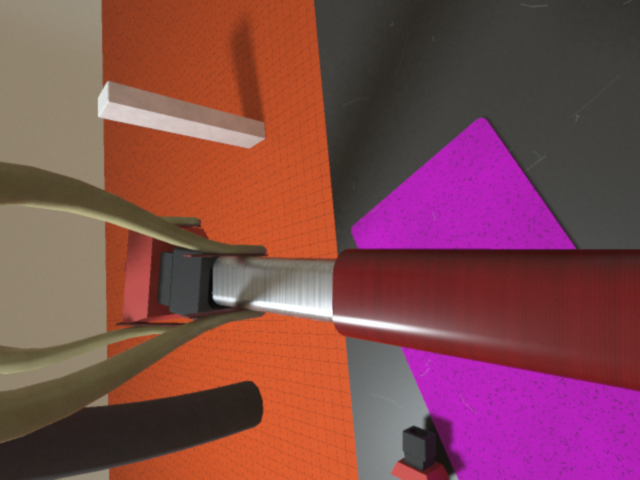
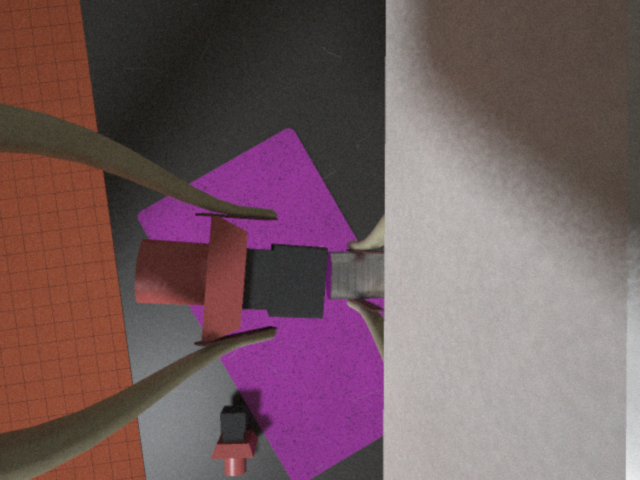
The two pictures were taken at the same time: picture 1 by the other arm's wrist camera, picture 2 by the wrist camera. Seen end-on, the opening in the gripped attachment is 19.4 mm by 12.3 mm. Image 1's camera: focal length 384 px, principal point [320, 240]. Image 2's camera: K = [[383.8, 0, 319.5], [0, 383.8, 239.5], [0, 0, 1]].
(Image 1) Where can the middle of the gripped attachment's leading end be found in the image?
[221, 285]
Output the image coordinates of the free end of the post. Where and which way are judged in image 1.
[226, 280]
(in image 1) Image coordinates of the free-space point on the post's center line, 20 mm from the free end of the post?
[198, 277]
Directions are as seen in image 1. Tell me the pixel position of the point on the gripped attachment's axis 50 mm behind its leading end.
[158, 271]
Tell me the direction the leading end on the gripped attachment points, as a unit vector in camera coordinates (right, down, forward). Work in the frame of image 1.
[0.78, 0.06, -0.63]
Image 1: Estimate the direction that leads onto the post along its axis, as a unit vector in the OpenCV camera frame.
[0.76, -0.01, -0.65]
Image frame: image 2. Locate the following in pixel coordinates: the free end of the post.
[328, 275]
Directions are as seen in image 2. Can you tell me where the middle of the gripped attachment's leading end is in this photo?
[320, 280]
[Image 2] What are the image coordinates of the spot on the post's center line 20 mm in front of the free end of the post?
[279, 275]
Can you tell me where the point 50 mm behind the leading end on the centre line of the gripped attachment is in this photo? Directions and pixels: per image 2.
[191, 273]
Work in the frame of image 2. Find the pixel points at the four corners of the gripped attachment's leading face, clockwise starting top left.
[318, 247], [328, 247], [323, 319], [313, 310]
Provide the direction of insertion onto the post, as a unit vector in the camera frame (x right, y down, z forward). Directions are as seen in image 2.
[0.99, 0.01, 0.16]
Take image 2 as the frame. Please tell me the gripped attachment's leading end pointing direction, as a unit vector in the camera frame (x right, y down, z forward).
[0.98, 0.08, 0.19]
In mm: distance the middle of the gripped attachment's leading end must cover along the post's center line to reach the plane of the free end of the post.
3.3 mm
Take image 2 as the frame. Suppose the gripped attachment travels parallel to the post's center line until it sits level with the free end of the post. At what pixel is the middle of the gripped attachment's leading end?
[328, 280]
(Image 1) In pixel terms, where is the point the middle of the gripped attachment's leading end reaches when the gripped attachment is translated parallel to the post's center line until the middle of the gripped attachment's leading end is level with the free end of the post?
[226, 285]
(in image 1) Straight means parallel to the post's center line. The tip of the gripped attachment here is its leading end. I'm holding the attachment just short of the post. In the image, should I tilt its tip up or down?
Up
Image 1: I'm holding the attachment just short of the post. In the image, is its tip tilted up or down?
Down
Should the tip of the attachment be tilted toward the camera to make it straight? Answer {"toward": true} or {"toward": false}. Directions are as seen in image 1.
{"toward": true}
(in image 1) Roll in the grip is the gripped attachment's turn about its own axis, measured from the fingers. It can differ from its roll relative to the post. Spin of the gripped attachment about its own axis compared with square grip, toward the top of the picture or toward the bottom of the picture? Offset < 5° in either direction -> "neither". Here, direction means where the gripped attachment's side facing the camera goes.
neither
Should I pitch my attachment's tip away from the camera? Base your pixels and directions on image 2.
No.
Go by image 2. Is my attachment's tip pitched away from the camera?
Yes.
